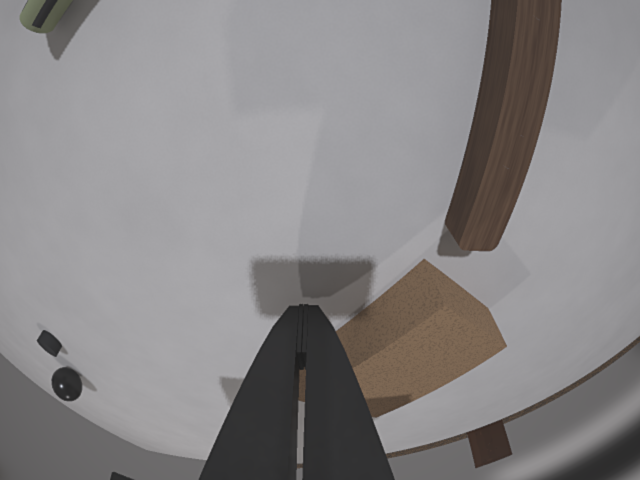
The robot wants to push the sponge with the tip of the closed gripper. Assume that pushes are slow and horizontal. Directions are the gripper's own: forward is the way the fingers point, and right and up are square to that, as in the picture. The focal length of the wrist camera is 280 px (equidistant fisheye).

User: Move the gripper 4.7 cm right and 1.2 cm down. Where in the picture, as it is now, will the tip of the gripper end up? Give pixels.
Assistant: (402, 324)

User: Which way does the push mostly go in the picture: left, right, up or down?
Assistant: right

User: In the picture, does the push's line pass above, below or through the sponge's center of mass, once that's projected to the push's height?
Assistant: Above it

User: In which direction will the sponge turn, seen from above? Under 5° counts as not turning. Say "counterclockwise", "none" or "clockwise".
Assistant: clockwise
